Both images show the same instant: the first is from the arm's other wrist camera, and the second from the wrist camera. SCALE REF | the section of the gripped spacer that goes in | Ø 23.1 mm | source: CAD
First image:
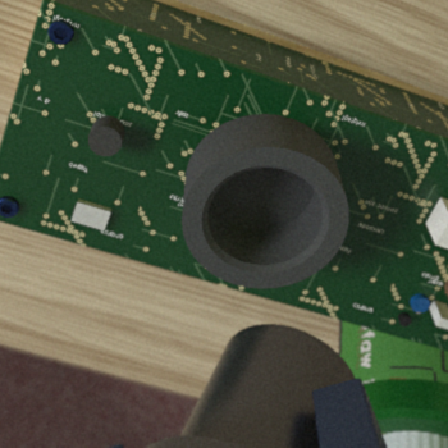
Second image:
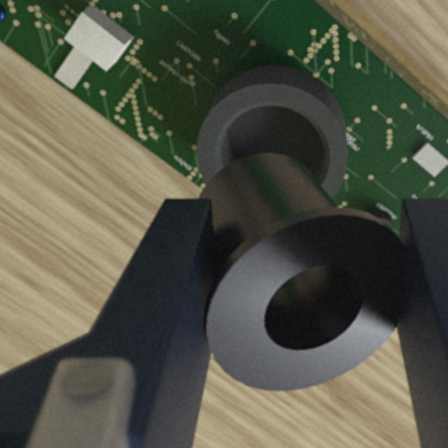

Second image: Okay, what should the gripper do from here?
Swing the gripped spacer's tail end 22.0 degrees left, pivoting on its leading end. Move the gripped spacer 0.0009 m right and 0.0053 m farther from the camera. Then push it straight in.
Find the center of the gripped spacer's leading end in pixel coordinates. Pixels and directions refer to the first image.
(289, 379)
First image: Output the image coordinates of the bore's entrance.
(265, 221)
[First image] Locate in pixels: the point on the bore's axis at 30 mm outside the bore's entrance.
(275, 322)
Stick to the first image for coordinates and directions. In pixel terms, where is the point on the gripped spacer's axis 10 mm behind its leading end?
(269, 430)
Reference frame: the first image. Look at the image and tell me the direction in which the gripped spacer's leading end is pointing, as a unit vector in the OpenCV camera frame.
[0.34, -0.41, 0.85]
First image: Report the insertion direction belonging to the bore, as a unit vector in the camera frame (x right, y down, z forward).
[-0.04, -0.39, 0.92]
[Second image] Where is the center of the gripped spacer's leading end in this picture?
(258, 213)
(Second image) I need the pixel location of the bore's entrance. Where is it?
(272, 157)
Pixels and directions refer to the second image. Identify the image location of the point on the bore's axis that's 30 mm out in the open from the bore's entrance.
(262, 219)
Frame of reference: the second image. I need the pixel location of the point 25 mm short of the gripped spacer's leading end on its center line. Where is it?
(309, 300)
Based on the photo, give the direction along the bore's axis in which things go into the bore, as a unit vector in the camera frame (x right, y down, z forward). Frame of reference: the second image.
[0.01, -0.47, 0.88]
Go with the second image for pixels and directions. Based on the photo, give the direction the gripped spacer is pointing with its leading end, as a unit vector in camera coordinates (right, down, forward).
[-0.35, -0.51, 0.79]
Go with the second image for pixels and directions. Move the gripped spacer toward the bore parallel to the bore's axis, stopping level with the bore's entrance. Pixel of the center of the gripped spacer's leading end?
(271, 135)
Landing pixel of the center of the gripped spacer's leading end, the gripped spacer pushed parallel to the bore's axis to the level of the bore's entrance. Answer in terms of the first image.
(273, 241)
